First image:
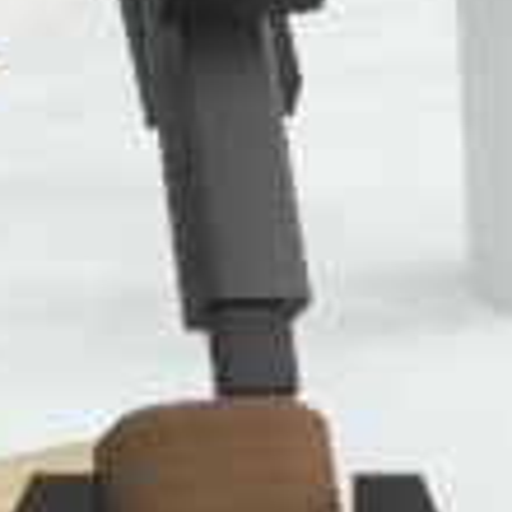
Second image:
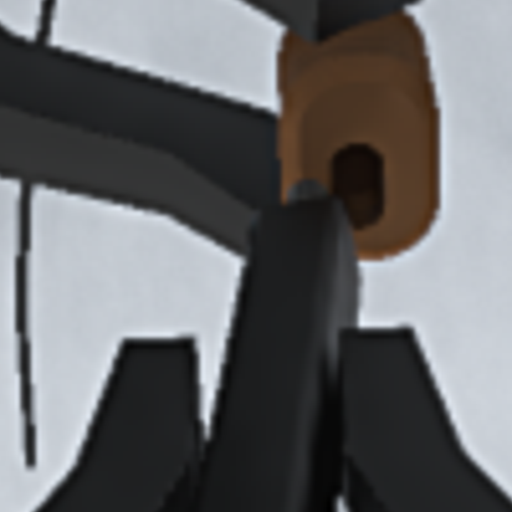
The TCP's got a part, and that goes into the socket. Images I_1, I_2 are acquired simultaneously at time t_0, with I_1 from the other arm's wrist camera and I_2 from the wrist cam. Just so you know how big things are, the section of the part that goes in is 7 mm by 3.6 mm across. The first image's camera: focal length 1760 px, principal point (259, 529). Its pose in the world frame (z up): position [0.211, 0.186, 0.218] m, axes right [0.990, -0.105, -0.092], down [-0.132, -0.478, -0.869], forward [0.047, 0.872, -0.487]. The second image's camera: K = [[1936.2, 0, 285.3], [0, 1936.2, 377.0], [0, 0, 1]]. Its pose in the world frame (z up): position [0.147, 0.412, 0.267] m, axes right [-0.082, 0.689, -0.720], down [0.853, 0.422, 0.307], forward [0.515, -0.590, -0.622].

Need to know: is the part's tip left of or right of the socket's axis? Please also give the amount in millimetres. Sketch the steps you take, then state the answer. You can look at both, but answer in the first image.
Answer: Tip at (258, 395), socket at (226, 420)
Gap along the axis ≈ 0.4 mm
Pushed straight in, it lands at (259, 399)
Its miss has a component of 35.7 px right
Scale that way ≈ 12.54 px/mm
Offset = 35.7 / 12.54 = 2.8 mm
Answer: Right, 2.8 mm

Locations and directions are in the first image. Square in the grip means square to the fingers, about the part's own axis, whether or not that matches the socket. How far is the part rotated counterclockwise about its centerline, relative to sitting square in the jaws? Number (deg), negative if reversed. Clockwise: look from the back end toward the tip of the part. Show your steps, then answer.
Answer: Across its tip, its midline runs from (217, 396) to (299, 393)
Square in the fingers, that would run from (215, 398) to (301, 391)
So it's rolled about 10° counterclockwise
Answer: 10

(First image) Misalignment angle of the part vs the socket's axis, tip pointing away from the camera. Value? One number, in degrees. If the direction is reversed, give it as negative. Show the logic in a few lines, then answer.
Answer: Tip at (258, 395)
30 mm back along its center line: (209, 50)
If it were straight, that would be at (209, 68)
The difference has a component of 18.8 px towards the camera
At about 6.76 px/mm, that's 18.8 / 6.76 = 2.8 mm
Its back end leans asin(2.8 / 30) = 5° that way, so its tip points away from the camera
Answer: 5

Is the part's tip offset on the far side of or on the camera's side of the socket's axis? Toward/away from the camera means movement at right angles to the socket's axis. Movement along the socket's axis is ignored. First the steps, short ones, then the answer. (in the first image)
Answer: The first image: tip at (258, 395), socket at (226, 420)
The second image: tip at (312, 214), socket at (357, 186)
Let g be the gap along the axis, d the offset away from the first image's camera, and s the offset to the right in the first image
s ≈ 2.9 mm
In the first image it looks 1.6 mm out along the axis: 0.93 g - 0.37 d = 1.6
In the second image it looks -4.0 mm across the axis (right is positive): 0.97 d - 0.25 s = -4.0
Solving: g = 0.4 mm, d = -3.4 mm
Answer: Camera's side

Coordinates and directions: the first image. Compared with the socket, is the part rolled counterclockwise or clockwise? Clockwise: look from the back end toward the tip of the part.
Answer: Counterclockwise

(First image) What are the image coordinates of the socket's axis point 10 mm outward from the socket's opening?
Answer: (210, 308)

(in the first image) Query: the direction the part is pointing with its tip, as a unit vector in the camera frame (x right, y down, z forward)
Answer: [0.14, 0.97, -0.22]

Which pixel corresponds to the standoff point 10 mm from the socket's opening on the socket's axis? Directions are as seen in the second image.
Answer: (363, 241)

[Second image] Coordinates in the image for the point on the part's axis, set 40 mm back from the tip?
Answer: (273, 480)

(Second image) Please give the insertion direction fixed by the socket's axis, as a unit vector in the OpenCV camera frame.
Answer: [-0.02, -0.52, 0.86]

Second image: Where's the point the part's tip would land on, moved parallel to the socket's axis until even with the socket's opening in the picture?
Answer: (312, 212)
